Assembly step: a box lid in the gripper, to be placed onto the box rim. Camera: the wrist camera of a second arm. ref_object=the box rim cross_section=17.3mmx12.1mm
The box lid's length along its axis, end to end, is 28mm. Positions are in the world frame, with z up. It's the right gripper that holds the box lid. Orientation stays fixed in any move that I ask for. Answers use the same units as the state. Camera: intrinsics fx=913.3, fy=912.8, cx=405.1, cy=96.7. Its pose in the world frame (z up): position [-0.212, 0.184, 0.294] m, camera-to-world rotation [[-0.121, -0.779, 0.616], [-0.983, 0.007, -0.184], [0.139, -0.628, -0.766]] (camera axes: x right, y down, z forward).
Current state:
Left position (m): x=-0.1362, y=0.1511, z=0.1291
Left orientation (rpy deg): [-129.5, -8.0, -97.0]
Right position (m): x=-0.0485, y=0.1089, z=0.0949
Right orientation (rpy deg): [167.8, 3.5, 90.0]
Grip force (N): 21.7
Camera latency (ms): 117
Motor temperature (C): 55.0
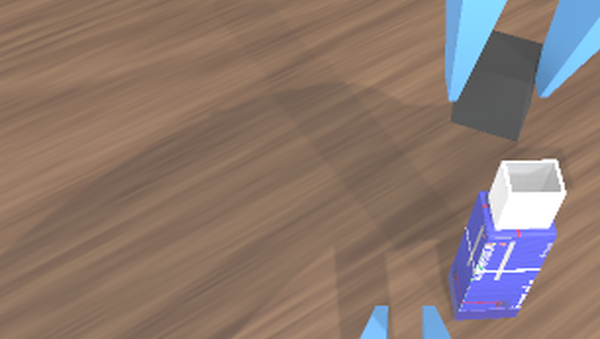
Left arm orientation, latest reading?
[-129.5, -8.0, -97.0]
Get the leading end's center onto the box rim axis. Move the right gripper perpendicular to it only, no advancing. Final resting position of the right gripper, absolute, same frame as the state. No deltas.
x=-0.0699, y=0.0990, z=0.0949
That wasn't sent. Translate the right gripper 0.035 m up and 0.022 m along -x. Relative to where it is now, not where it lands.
x=-0.0220, y=0.0000, z=0.0350
